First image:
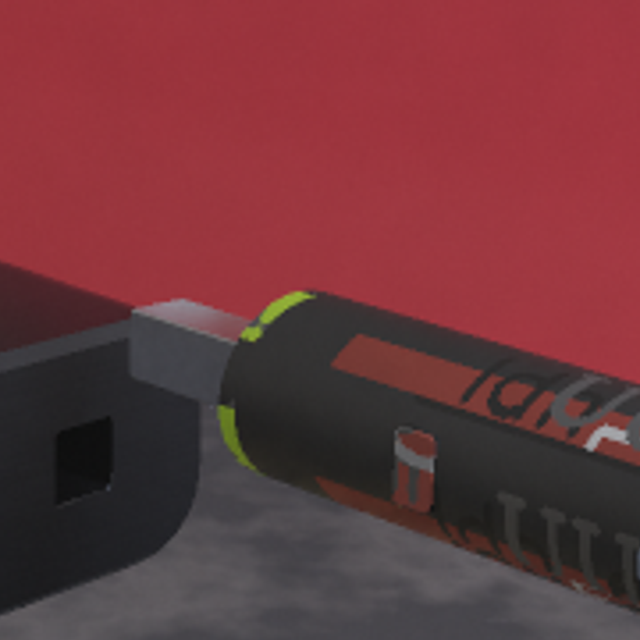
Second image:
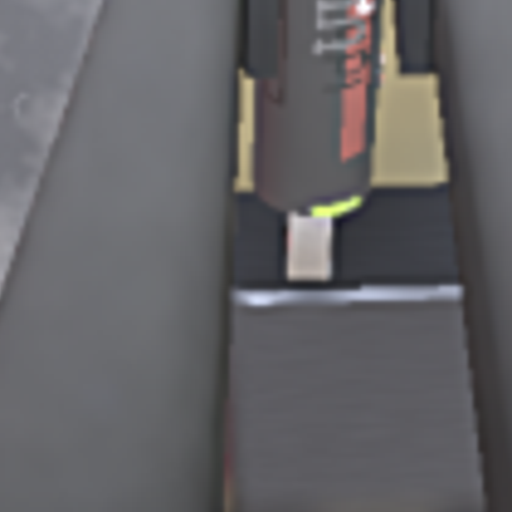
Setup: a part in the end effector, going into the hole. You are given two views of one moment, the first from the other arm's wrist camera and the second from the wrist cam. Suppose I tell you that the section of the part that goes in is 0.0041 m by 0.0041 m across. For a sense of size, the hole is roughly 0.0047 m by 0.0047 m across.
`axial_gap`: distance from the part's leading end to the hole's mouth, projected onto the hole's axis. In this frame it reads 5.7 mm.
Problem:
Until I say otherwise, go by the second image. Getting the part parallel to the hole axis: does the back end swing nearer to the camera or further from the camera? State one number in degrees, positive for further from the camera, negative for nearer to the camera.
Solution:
1
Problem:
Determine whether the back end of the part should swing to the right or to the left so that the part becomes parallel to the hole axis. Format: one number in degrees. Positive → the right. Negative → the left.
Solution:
-2
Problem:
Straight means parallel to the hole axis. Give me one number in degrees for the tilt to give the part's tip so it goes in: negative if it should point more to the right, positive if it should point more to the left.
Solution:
-2°
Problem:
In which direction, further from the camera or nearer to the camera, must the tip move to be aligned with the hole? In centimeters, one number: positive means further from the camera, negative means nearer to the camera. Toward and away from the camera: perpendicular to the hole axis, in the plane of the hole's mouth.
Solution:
0.92
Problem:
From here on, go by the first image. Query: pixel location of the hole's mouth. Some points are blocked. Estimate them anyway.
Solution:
(84, 461)
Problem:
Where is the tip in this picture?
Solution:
(155, 337)
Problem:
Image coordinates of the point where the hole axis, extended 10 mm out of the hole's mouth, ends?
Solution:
(202, 508)
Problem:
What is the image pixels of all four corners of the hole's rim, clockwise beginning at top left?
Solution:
(55, 433), (112, 416), (111, 487), (55, 506)
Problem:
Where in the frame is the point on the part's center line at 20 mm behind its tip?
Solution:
(417, 424)
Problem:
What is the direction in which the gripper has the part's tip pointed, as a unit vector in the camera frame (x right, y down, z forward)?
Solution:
[-0.75, -0.31, 0.59]
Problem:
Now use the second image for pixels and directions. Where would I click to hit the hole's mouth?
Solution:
(306, 239)
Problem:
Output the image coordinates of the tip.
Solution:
(307, 263)
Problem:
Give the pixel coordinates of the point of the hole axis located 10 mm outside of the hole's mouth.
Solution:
(306, 165)
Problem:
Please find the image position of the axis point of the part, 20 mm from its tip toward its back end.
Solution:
(315, 104)
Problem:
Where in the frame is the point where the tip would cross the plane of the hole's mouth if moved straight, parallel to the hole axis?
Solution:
(307, 306)
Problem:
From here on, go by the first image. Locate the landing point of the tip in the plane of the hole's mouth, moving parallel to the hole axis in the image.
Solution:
(87, 314)
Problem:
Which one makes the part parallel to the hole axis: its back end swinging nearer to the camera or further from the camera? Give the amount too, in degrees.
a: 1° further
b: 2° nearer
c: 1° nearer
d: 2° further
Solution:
d
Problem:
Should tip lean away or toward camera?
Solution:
toward
